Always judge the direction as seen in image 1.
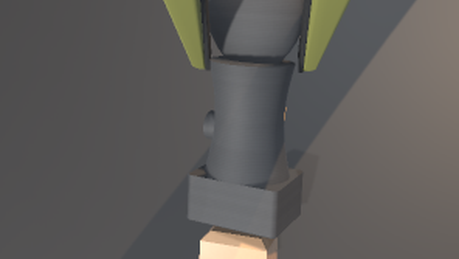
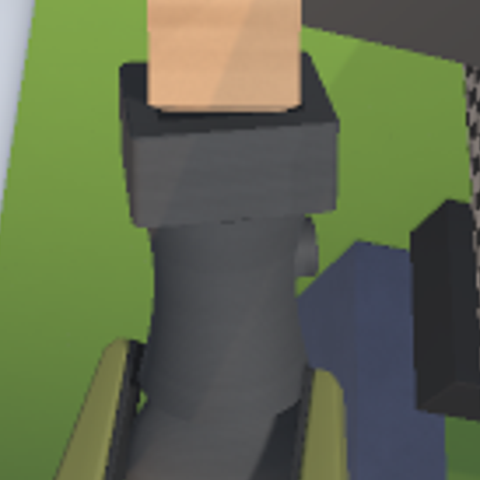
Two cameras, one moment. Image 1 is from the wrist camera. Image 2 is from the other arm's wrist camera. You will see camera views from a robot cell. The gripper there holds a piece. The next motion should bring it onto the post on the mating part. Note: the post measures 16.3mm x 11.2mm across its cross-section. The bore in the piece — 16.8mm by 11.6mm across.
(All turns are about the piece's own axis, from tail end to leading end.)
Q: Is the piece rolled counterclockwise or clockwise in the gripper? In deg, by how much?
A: clockwise, 24°
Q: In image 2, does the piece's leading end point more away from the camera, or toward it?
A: toward
